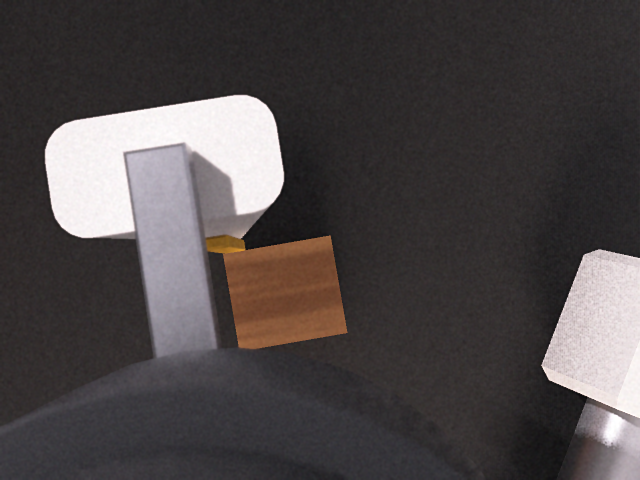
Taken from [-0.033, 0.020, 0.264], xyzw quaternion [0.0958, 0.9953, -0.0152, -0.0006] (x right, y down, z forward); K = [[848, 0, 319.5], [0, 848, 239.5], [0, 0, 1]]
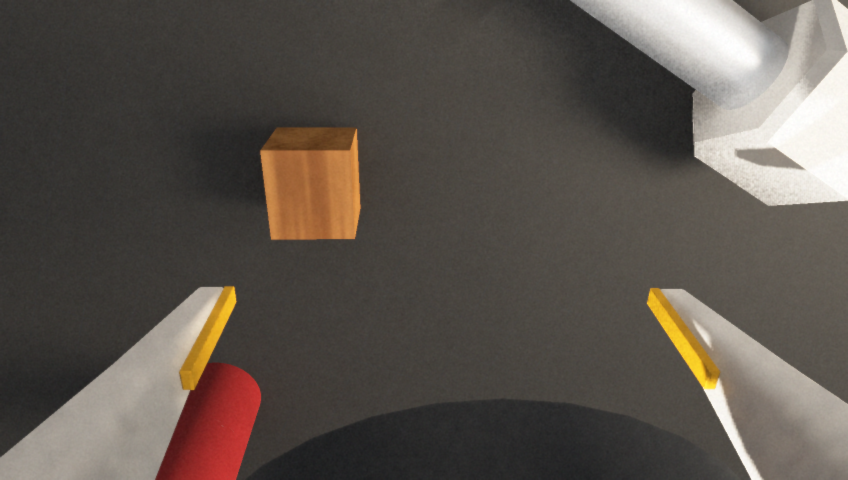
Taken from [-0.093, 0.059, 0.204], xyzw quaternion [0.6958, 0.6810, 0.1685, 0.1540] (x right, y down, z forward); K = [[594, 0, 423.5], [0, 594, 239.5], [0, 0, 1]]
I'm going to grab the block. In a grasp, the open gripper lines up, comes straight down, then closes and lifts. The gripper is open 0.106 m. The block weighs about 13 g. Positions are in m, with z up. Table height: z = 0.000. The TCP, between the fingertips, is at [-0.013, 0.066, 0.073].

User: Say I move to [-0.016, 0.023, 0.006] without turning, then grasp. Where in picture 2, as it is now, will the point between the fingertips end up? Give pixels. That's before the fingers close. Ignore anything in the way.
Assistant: [313, 189]

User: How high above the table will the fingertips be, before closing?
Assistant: 0.006 m

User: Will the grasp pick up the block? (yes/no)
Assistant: yes
